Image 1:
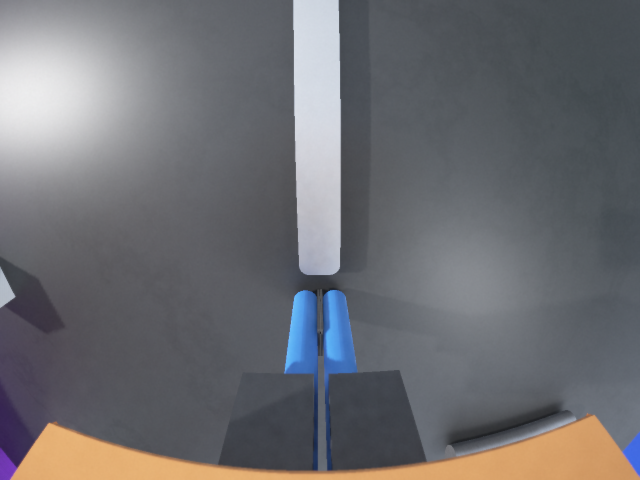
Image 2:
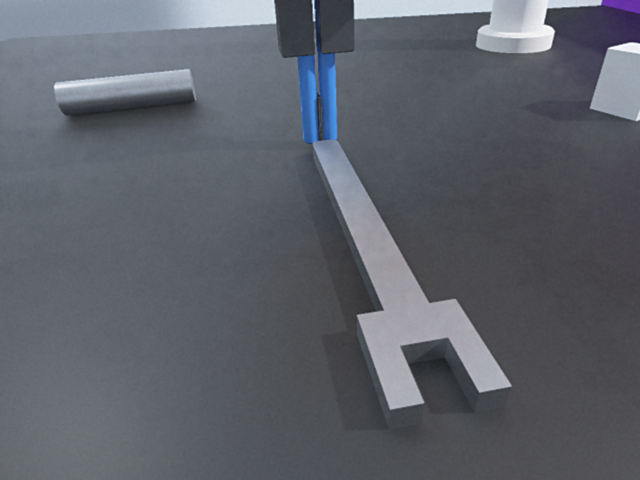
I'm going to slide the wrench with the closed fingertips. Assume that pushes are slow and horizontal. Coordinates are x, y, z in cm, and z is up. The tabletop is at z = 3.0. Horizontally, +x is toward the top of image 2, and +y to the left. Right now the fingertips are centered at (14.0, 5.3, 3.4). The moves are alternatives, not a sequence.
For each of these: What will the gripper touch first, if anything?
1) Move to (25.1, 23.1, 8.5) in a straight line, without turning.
Nothing
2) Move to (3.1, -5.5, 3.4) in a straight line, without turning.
The wrench
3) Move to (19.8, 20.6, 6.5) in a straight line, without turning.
Nothing
